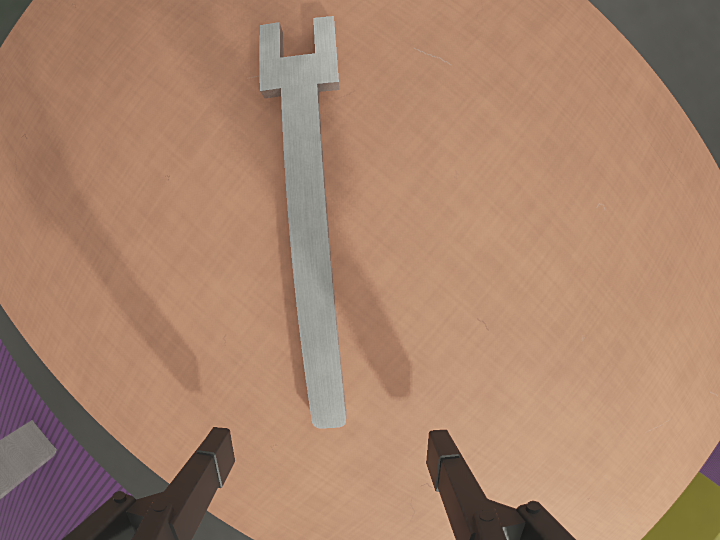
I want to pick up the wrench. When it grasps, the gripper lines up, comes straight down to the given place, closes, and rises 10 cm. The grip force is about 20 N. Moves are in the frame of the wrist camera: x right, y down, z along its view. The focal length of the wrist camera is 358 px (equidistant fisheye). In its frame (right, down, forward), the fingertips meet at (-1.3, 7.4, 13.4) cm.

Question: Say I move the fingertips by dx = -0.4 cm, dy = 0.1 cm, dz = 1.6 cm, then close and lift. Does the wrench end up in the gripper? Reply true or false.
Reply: false

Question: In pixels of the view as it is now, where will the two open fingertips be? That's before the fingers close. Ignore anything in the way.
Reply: (236, 432) and (412, 434)

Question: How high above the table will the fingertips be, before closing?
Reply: 0.3 cm
